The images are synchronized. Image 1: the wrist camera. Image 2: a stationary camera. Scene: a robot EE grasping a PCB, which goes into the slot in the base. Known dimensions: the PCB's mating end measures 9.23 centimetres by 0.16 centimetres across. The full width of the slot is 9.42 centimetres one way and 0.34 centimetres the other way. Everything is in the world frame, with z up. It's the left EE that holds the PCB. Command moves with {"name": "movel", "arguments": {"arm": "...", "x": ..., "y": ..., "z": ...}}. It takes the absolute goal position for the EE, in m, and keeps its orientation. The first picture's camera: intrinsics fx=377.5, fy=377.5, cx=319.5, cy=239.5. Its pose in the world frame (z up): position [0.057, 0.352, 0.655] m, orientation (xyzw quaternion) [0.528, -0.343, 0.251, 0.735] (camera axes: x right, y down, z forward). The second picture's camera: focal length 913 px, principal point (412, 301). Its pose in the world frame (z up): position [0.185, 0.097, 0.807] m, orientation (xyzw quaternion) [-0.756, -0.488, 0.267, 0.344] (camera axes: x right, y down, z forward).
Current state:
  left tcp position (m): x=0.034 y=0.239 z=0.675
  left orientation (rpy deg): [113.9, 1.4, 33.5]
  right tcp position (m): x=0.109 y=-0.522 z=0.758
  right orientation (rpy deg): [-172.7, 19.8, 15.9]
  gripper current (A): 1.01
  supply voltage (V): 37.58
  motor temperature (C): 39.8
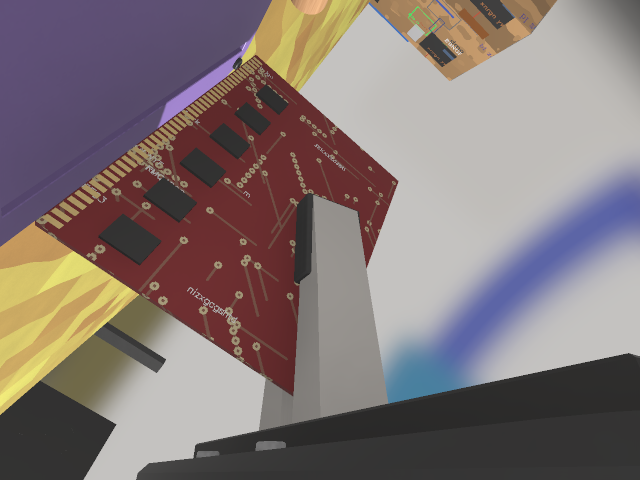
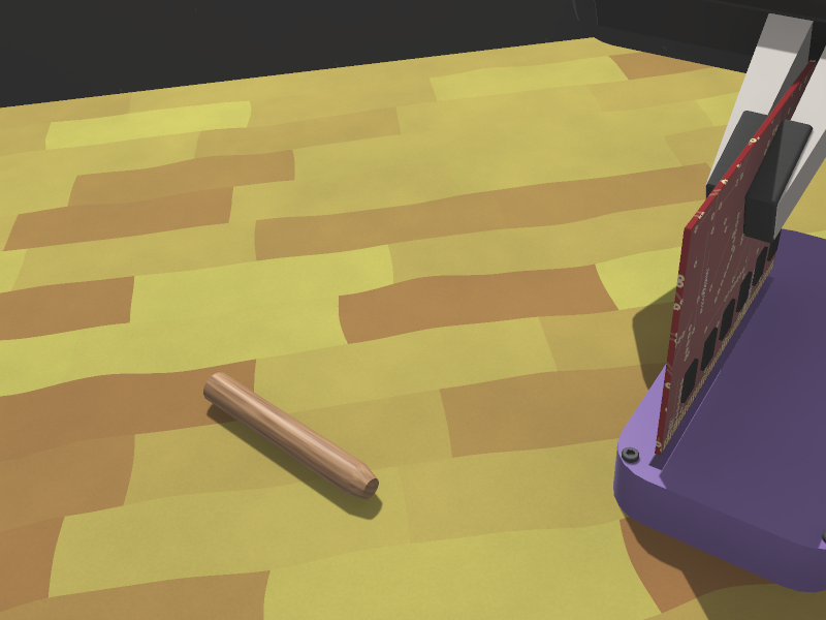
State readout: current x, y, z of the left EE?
x=0.034 y=0.239 z=0.675

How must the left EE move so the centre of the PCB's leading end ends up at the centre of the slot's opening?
{"name": "movel", "arguments": {"arm": "left", "x": 0.034, "y": 0.240, "z": 0.670}}

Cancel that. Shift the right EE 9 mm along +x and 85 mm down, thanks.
{"name": "movel", "arguments": {"arm": "right", "x": 0.118, "y": -0.522, "z": 0.673}}
